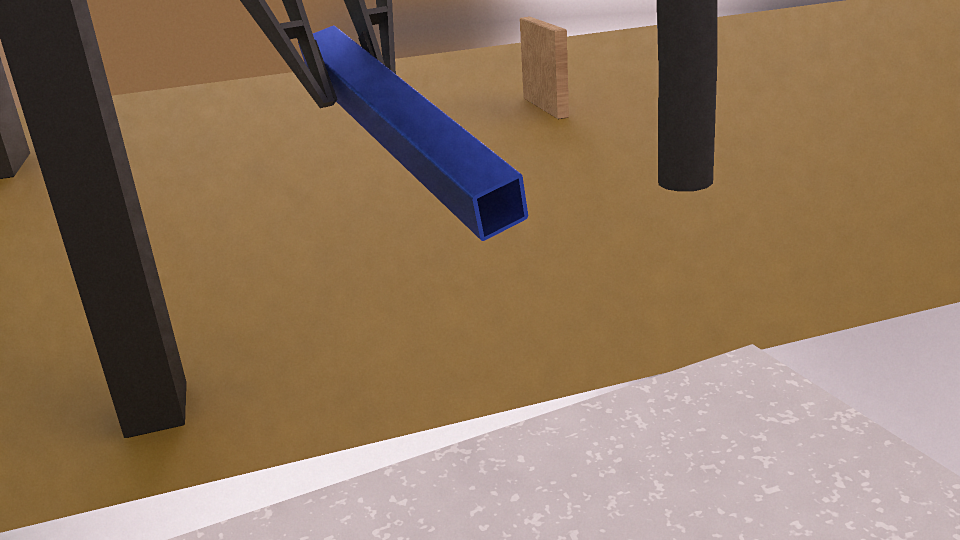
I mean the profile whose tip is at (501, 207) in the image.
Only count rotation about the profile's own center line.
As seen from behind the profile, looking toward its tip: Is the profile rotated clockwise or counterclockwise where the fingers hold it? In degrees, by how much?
clockwise, 13°

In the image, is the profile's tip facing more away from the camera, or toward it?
toward

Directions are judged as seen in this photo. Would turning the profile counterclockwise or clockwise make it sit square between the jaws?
clockwise
